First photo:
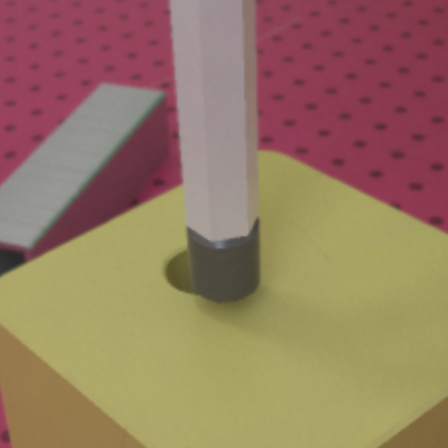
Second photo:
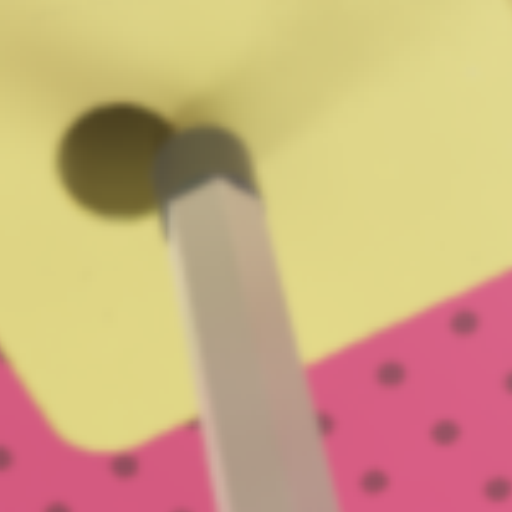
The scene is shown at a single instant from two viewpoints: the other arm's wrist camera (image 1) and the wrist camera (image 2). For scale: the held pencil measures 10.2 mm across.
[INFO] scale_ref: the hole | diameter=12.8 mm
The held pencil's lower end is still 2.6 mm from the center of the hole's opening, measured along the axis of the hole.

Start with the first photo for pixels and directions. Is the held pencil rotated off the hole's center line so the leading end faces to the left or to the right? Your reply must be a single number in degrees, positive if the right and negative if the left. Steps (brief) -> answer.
Leading end at (225,283)
30 mm back along its center line: (217,105)
If it were straight, that would be at (219,96)
The difference has a component of 2.4 px to the left
At about 7.92 px/mm, that's 2.4 / 7.92 = 0.3 mm
Its rear end leans asin(0.3 / 30) = 1° that way, so its leading end points to the right
=> 1
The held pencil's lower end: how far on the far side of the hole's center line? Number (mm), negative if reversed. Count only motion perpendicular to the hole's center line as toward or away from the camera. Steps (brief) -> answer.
The first photo: leading end at (225,283), hole at (207,267)
The second photo: leading end at (202,166), hole at (120,163)
Let g be the gap along the axis, d the offset away from the first photo's camera, and s the offset to the right in the first photo
s ≈ 2.6 mm
In the first photo it looks -2.4 mm out along the axis: 0.8 g + 0.59 d - 0.01 s = -2.4
In the second photo it looks 8.0 mm across the axis (right is positive): -0.97 d + 0.25 s = 8.0
Solving: g = 2.6 mm, d = -7.6 mm
=> -7.6
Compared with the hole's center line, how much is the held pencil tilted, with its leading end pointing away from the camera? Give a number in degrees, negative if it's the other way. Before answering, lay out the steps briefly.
If it were straight, the held pencil would be seen about 53° from end-on
It's seen about 49° from end-on
Its rear end leans 53 - 49 = 4° nearer to the camera, so its leading end points further from the camera
=> 4
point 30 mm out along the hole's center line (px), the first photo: (199,89)
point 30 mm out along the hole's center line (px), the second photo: (126,314)
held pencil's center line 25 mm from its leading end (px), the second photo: (230,297)
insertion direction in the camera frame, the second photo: [-0.01, -0.57, 0.82]
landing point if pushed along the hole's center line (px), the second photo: (201,154)
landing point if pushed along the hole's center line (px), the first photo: (225,297)
